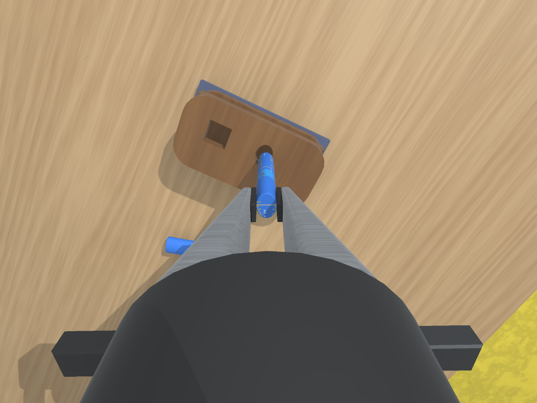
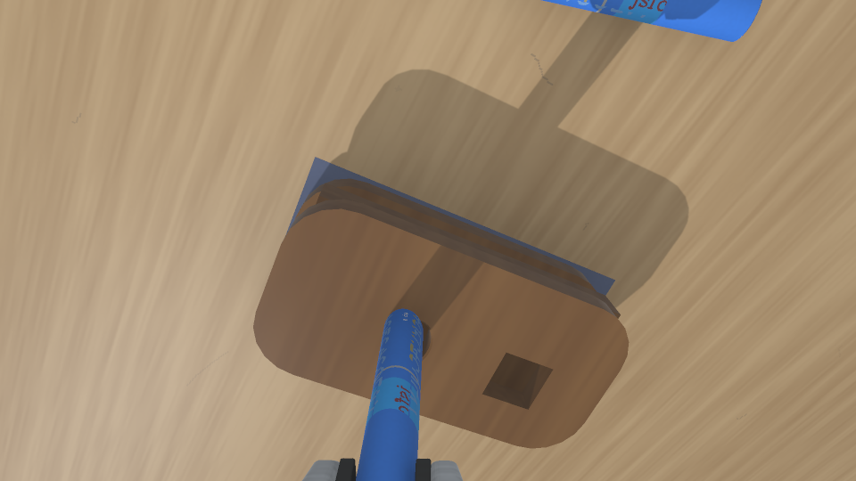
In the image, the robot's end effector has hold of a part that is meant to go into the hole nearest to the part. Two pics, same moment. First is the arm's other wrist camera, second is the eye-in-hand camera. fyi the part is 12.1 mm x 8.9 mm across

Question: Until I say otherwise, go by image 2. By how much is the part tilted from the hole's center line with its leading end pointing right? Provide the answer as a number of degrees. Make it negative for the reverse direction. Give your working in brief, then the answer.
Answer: Leading end at (403, 331)
30 mm back along its center line: (393, 422)
If it were straight, that would be at (406, 425)
The difference has a component of 12.7 px left
At about 5.83 px/mm, that's 12.7 / 5.83 = 2.2 mm
Its rear end leans asin(2.2 / 30) = 4° that way, so its leading end points right
Final answer: 4
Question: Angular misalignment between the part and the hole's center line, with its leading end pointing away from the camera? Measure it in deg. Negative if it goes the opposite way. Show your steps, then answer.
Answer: If it were straight, the part would be seen about 32° from end-on
It's seen about 31° from end-on
Its rear end leans 32 - 31 = 1° closer to the camera, so its leading end points farther from the camera
Final answer: 1
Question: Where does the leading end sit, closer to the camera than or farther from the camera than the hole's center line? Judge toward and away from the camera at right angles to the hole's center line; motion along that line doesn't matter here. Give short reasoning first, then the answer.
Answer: Image 2: leading end at (403, 331), hole at (409, 344)
Image 1: leading end at (265, 162), hole at (263, 155)
Let g be the gap along the axis, d the offset away from image 2's camera, and s the offset to the right in image 2
s ≈ -1.3 mm
In image 2 it looks -2.8 mm out along the axis: 0.55 g + 0.84 d + 0.01 s = -2.8
In image 1 it looks 3.2 mm out along the axis: 0.32 g - 0.92 d + 0.24 s = 3.2
Solving: g = 0.5 mm, d = -3.6 mm
Final answer: Closer
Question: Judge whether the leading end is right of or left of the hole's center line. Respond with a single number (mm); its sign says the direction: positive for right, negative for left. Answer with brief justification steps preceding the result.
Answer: Leading end at (403, 331), hole at (409, 344)
Gap along the axis ≈ 0.5 mm
Pushed straight in, it lands at (403, 330)
Its miss has a component of 5.7 px left
Scale that way ≈ 4.39 px/mm
Offset = 5.7 / 4.39 = 1.3 mm
Final answer: -1.3
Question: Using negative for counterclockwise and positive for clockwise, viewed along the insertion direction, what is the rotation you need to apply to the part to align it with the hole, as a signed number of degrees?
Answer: +25°
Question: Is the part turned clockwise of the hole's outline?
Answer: No.
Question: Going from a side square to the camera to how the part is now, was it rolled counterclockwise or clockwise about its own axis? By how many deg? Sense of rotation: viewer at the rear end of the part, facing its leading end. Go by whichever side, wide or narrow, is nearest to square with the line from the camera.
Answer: 7 degrees counterclockwise
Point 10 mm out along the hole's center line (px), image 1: (262, 161)
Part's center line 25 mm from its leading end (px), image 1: (266, 179)
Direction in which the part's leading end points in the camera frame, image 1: [-0.01, -0.46, 0.89]
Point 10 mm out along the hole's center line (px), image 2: (410, 370)
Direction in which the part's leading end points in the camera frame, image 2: [0.01, -0.35, 0.94]
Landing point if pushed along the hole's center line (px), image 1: (266, 162)
